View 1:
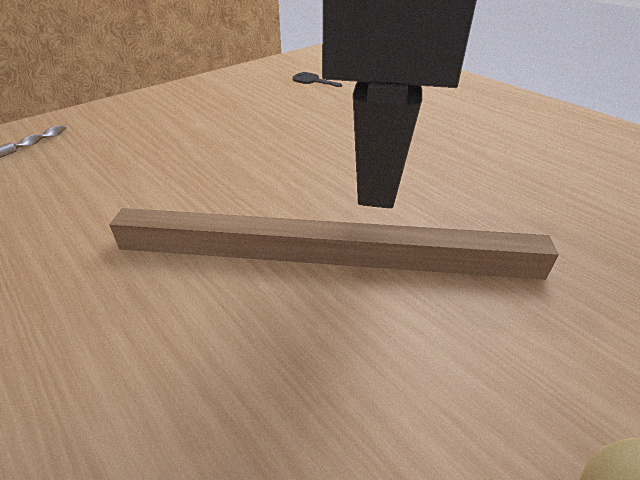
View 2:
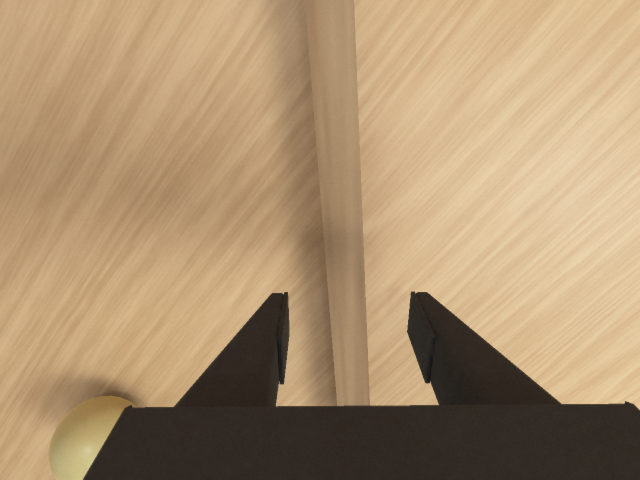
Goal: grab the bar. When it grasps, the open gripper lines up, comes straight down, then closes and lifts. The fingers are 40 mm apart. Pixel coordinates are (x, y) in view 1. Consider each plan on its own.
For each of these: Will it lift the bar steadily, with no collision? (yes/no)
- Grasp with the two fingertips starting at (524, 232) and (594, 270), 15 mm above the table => no
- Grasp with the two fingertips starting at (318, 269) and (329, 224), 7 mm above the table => yes
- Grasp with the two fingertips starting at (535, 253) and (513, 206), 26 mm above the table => no
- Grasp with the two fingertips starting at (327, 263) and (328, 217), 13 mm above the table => yes
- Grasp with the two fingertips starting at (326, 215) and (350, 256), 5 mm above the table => no
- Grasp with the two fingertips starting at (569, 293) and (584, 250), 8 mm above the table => no
